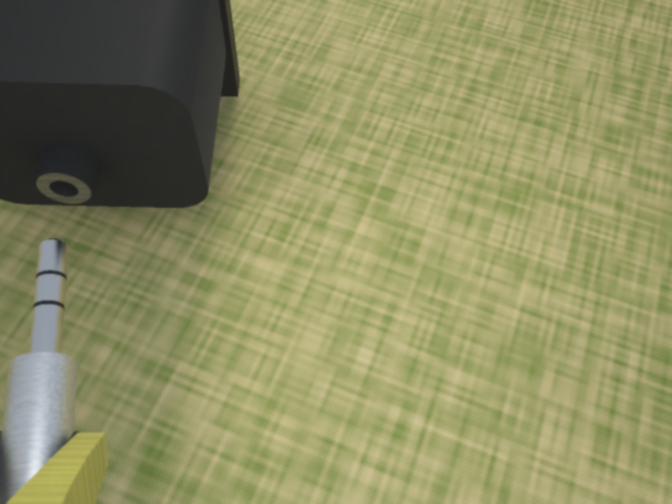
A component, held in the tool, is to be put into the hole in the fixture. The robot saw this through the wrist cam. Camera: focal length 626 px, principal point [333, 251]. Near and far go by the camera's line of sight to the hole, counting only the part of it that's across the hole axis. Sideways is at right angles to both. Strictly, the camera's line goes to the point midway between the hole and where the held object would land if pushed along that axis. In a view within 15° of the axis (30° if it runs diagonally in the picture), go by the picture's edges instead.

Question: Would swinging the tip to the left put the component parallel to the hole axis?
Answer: No
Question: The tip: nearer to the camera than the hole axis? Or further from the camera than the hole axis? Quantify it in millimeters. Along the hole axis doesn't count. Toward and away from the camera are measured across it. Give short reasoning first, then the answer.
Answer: Tip at [54, 243], hole at [64, 188]
Gap along the axis ≈ 12.8 mm
Pushed straight in, it lands at [66, 198]
Its miss has a component of 8.9 px further from the camera
Scale that way ≈ 2.2 px/mm
Offset = 8.9 / 2.2 = 4.0 mm
Answer: 4.0 mm further
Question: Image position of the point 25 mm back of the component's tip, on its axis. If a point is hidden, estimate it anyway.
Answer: [45, 342]
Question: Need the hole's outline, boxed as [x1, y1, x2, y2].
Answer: [49, 180, 78, 196]
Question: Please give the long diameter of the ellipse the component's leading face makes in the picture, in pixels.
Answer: 21
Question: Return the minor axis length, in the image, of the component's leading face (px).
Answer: 10
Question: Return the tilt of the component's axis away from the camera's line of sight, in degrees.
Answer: 58
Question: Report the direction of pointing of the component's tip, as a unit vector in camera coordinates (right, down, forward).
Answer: [-0.15, -0.85, 0.50]
